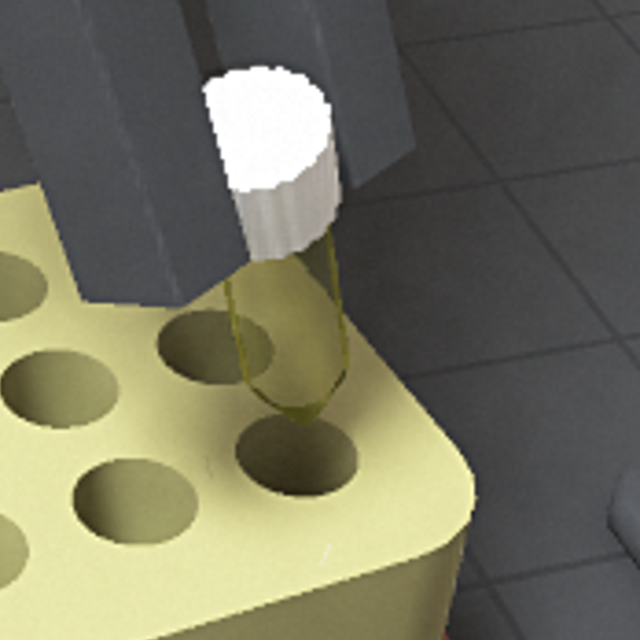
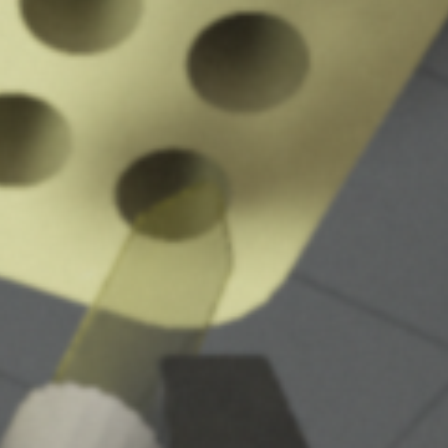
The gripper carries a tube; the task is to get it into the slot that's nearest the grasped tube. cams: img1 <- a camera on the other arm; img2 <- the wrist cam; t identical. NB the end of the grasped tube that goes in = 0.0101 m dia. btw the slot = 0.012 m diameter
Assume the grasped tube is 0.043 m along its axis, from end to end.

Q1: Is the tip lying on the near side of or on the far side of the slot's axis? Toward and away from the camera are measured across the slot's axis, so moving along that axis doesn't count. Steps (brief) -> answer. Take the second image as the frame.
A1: The second image: tip at (209,191), slot at (173,195)
The first image: tip at (304,414), slot at (297,454)
Let g be the gap along the axis, d the offset away from the second image's camera, and s the offset to the right in the second image
s ≈ 3.7 mm
In the second image it looks -0.2 mm out along the axis: 0.63 g + 0.77 d - 0.01 s = -0.2
In the first image it looks 4.0 mm out along the axis: 0.75 g - 0.3 d + 0.59 s = 4.0
Solving: g = 1.8 mm, d = -1.7 mm
Final answer: near side
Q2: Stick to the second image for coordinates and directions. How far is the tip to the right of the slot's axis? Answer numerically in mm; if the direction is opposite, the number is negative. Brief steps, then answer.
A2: Tip at (209,191), slot at (173,195)
Gap along the axis ≈ 1.8 mm
Pushed straight in, it lands at (208,179)
Its miss has a component of 36.5 px right
Scale that way ≈ 9.95 px/mm
Offset = 36.5 / 9.95 = 3.7 mm
Final answer: 3.7
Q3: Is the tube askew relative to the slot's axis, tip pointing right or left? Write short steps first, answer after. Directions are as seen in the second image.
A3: Tip at (209,191)
30 mm back along its center line: (105,413)
If it were straight, that would be at (235,429)
The difference has a component of 128.8 px left
At about 12.21 px/mm, that's 128.8 / 12.21 = 10.5 mm
Its tail end leans asin(10.5 / 30) = 20° that way, so its tip points right
Final answer: right
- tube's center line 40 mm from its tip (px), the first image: (256,149)
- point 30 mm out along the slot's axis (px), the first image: (336,197)
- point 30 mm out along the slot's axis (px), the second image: (190,430)
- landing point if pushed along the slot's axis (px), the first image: (302,427)
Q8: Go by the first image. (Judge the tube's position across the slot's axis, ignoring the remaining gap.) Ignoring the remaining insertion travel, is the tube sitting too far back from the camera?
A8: Yes.
